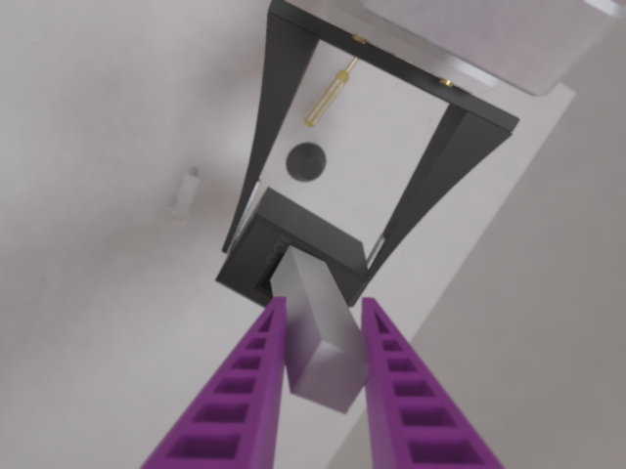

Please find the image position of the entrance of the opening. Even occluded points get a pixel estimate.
(287, 282)
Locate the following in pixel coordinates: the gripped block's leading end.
(297, 270)
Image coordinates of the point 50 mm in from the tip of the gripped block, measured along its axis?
(317, 329)
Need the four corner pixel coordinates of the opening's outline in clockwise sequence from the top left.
(279, 255), (315, 276), (294, 307), (259, 287)
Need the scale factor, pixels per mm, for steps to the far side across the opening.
2.2
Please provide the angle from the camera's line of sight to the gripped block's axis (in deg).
22 degrees
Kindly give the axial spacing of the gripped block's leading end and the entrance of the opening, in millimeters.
4.0 mm
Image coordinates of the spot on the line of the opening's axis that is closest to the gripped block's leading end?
(286, 286)
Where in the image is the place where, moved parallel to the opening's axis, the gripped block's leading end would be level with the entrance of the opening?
(298, 266)
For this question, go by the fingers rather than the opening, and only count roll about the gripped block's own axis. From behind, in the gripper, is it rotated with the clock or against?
with
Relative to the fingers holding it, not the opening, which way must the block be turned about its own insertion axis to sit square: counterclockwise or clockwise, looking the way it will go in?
Counterclockwise
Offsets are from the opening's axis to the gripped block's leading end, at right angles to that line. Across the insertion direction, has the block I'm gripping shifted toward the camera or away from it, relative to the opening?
It has shifted toward the camera.
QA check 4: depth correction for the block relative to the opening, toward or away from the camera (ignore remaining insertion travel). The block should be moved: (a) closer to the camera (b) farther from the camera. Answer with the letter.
b
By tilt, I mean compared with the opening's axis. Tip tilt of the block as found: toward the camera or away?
As found, the tip is tilted 5° away from the camera.
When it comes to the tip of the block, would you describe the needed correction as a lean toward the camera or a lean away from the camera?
Toward
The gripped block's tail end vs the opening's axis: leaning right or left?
Right
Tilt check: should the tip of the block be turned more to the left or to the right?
right
